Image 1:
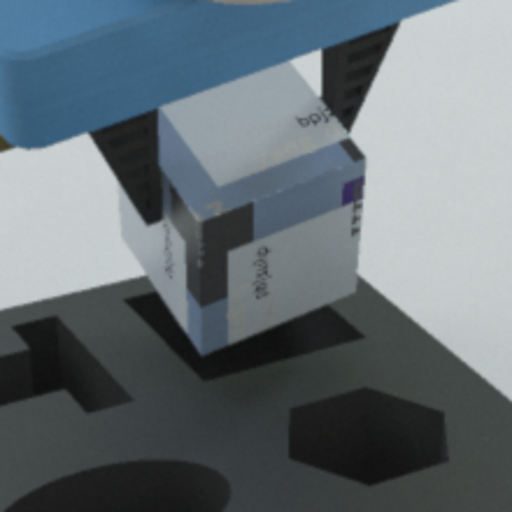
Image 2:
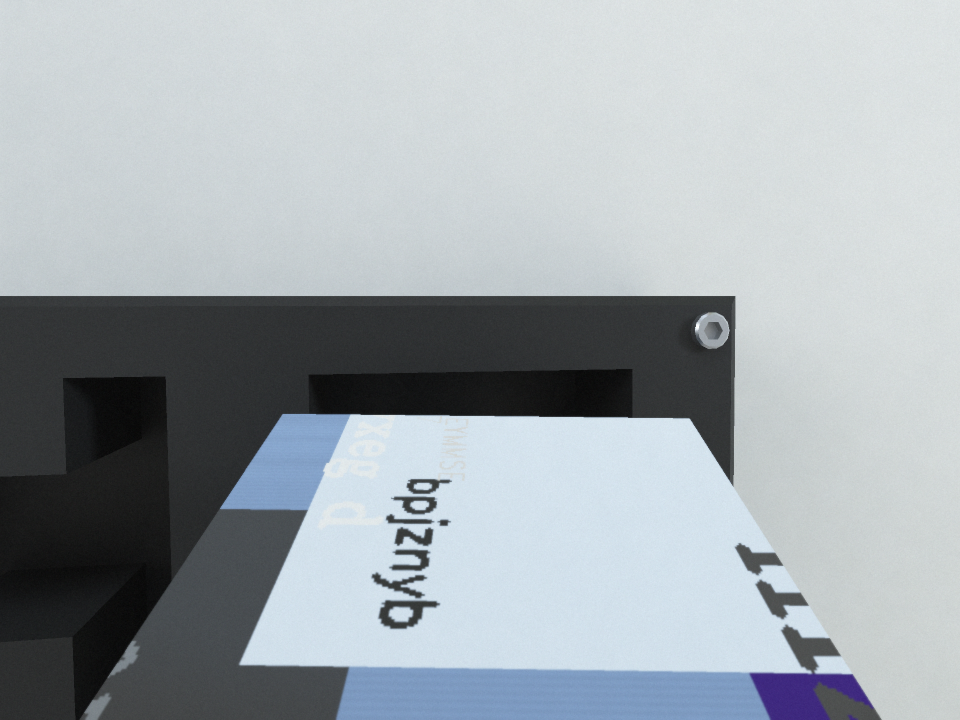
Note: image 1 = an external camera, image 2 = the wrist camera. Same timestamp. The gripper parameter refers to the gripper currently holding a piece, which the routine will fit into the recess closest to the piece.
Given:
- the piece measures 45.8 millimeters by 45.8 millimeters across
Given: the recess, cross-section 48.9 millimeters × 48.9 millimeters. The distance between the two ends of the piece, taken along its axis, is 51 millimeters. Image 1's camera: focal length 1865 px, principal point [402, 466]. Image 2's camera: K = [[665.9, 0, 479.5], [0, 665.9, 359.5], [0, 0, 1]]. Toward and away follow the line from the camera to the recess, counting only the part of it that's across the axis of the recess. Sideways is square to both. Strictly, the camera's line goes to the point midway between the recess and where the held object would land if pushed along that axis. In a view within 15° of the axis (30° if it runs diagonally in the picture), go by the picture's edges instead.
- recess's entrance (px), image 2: [477, 533]
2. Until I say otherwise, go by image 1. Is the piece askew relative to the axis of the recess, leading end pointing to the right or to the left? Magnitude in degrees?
left, 0.2 degrees
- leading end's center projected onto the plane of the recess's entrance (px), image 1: [238, 320]
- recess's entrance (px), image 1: [243, 318]
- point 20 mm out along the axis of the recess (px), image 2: [503, 582]
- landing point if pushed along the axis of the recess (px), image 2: [465, 538]
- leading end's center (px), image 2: [483, 580]
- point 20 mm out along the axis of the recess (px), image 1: [243, 253]
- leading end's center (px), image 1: [238, 265]
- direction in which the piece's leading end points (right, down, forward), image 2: [0.01, -0.36, 0.93]
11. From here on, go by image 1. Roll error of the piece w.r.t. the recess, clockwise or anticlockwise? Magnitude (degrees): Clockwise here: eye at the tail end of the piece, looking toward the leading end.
anticlockwise, 0.5 degrees
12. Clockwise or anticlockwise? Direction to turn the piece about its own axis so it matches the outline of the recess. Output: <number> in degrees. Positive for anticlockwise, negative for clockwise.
-0.5
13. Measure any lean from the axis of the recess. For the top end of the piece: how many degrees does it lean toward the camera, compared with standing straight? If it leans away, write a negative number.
+20.8°
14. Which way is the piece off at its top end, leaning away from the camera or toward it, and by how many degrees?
Toward the camera, 20.8°
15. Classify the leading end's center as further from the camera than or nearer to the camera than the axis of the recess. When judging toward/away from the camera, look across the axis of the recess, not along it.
nearer
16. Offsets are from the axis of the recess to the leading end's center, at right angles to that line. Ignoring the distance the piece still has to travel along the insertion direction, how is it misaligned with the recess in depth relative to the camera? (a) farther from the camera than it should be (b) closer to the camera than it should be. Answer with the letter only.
b
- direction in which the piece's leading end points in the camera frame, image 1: [-0.07, 0.57, 0.82]
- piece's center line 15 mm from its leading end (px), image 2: [482, 676]
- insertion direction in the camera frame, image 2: [-0.16, -0.04, 0.99]
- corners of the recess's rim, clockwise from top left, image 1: [122, 299], [278, 261], [366, 337], [203, 382]
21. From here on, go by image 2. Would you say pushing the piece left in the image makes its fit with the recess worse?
Yes
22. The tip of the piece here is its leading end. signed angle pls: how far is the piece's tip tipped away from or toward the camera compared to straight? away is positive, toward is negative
-13.3°
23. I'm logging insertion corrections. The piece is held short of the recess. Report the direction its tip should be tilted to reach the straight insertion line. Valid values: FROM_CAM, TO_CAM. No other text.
FROM_CAM
